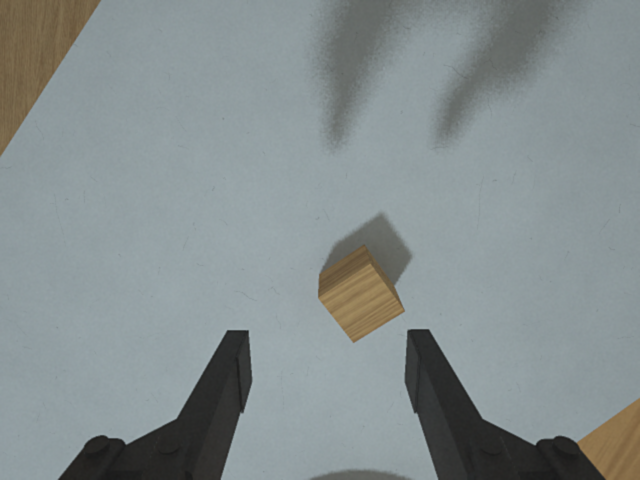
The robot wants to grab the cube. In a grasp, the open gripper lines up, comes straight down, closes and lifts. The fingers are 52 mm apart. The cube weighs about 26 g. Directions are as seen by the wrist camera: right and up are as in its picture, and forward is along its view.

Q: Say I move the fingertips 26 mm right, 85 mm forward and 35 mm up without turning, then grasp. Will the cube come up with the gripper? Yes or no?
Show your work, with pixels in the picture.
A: Open fingertips: (325, 247) and (418, 246)
Their height above the table: 25 mm
Way in: clear.
The fingers overlap it by 10 mm from their tips.
They only catch its edge, so the first finger pushes it aside.
Answer: No

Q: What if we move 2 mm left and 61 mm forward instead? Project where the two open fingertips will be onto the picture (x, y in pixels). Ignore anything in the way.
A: (269, 318) and (374, 318)

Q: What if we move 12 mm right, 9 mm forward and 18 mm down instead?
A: (288, 399) and (433, 399)

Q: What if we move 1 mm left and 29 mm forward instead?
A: (260, 334) and (387, 334)

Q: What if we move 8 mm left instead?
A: (228, 356) and (382, 355)

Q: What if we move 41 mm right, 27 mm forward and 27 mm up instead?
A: (364, 269) and (492, 268)

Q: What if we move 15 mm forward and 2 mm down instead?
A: (258, 349) and (397, 349)
